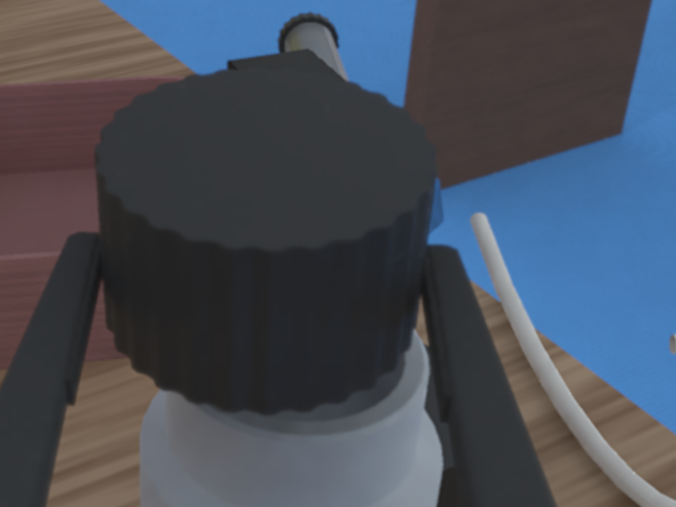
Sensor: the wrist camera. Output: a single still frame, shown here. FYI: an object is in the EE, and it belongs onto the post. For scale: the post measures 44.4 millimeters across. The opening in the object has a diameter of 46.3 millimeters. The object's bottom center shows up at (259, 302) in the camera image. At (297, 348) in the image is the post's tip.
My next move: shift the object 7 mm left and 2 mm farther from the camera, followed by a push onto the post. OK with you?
Not yet. That move goes the wrong way. Swing the object's tail end 4° farther from the camera, pivoting on its bottom. Move the object 7 mm right and 2 mm farther from the camera. Then push it straight on.
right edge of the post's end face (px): (423, 358)
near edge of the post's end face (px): (293, 434)
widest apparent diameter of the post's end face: 253 px
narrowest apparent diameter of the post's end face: 157 px
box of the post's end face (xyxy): [171, 275, 423, 435]
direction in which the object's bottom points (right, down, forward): [0.01, 0.84, 0.55]
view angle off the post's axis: 52°
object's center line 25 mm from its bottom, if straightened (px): (267, 169)
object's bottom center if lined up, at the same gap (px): (301, 297)
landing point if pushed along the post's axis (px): (256, 353)
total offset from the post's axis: 7 mm
